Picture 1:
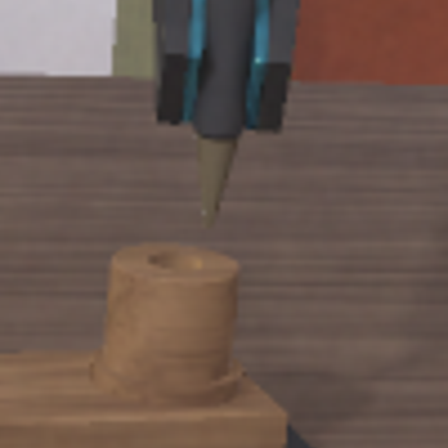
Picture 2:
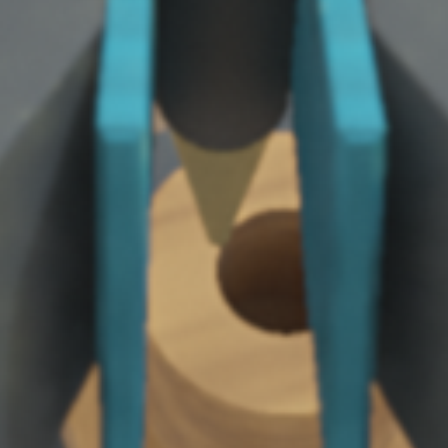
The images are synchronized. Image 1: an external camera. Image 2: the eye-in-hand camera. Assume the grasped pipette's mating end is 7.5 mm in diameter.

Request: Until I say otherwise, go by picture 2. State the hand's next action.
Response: Swing the grasped pipette's upper end 7 degrees nearer to the camera, pivoting on its tip. Move the grasped pipette 4.8 mm to the right. Then push it straight in.
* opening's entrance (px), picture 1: [176, 262]
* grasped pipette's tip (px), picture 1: [208, 227]
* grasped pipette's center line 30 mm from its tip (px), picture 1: [225, 58]
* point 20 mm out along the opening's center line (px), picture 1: [186, 146]
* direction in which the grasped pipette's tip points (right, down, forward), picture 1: [-0.10, 0.94, 0.33]
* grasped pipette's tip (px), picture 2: [217, 236]
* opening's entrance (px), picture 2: [284, 270]
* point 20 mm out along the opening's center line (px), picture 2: [299, 149]
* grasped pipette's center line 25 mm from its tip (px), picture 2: [224, 26]
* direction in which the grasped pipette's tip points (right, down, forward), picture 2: [0.00, 0.59, 0.81]
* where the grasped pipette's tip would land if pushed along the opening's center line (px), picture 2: [215, 272]
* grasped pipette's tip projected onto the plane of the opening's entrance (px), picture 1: [205, 263]
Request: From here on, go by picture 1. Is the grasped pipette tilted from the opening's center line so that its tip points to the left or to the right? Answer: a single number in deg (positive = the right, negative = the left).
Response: -1
